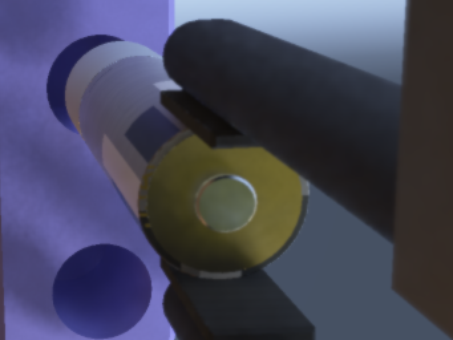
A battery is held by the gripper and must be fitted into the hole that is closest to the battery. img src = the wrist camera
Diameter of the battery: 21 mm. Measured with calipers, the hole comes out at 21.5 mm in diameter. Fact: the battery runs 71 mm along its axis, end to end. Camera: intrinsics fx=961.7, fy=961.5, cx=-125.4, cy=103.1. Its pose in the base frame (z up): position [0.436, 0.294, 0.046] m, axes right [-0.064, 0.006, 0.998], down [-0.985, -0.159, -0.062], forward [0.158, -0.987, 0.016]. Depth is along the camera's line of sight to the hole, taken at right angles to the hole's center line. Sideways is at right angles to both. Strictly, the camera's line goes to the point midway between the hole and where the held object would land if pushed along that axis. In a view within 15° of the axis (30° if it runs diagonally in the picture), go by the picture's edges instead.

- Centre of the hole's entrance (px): (98, 86)
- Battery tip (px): (118, 94)
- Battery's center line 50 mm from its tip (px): (183, 160)
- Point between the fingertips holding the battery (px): (204, 178)
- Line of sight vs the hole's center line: 17°
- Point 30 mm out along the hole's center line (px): (142, 113)
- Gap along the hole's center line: 10.0 mm
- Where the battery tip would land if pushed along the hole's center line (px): (105, 86)
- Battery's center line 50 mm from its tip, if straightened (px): (214, 150)
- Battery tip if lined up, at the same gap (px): (111, 94)
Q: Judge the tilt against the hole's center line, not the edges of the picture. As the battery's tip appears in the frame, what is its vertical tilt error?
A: Tip tilted up
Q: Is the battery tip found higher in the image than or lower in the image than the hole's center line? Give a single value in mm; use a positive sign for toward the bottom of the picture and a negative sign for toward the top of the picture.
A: -0.8
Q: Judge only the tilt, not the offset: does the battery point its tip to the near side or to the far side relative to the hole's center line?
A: Far side
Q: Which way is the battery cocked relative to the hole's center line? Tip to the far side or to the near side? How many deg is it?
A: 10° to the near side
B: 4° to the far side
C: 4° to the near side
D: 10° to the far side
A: B
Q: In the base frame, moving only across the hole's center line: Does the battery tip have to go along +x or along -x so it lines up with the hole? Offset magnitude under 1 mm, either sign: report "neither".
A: neither
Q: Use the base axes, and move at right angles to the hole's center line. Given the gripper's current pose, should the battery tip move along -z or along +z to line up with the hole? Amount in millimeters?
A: -z, 1.5 mm
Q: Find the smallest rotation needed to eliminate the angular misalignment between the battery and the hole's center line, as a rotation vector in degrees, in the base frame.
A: [5, 2, -1]
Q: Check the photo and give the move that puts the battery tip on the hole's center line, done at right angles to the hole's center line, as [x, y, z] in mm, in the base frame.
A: [0.0, 0.0, -1.5]
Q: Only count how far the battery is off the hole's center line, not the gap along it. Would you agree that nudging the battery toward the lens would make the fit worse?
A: No
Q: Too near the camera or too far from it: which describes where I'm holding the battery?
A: Too far from it.
